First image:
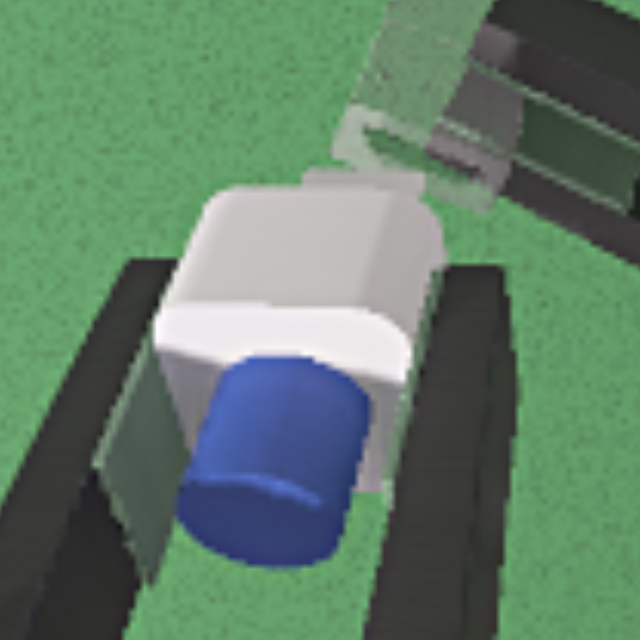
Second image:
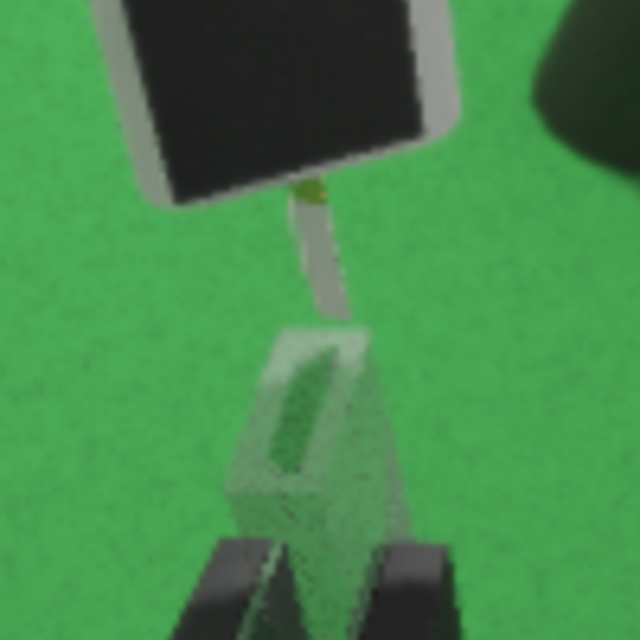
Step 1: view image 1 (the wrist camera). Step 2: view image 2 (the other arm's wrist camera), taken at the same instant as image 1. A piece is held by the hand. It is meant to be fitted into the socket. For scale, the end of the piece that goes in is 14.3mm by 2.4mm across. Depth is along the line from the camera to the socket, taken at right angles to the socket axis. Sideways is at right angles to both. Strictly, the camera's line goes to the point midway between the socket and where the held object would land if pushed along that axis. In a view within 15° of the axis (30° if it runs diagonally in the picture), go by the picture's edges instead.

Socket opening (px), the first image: (419,160)
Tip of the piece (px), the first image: (367,178)
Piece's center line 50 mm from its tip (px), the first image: (258,519)
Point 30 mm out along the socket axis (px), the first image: (369,330)
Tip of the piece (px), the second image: (320,277)
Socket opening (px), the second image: (299,406)
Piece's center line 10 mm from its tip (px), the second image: (300,181)
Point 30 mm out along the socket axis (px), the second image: (227,113)
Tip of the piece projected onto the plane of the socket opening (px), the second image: (340,365)
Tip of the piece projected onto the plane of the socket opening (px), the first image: (384,128)
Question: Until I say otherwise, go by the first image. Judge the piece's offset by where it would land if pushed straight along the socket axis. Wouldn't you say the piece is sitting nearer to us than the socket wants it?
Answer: Yes
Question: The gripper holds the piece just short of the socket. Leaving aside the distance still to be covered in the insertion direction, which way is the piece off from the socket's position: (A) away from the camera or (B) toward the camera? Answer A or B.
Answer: B
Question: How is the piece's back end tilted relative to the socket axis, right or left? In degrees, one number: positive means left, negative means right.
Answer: 0
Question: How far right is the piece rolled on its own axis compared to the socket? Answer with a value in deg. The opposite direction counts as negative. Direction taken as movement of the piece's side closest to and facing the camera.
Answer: -26
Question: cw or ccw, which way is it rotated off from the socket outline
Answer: ccw
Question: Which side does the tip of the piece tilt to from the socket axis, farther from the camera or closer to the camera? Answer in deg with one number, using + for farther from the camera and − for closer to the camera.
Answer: 0
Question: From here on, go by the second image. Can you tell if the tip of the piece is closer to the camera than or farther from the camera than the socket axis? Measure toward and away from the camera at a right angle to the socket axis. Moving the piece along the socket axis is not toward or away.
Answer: Farther
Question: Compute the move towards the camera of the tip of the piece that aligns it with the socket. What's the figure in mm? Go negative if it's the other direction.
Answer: 4
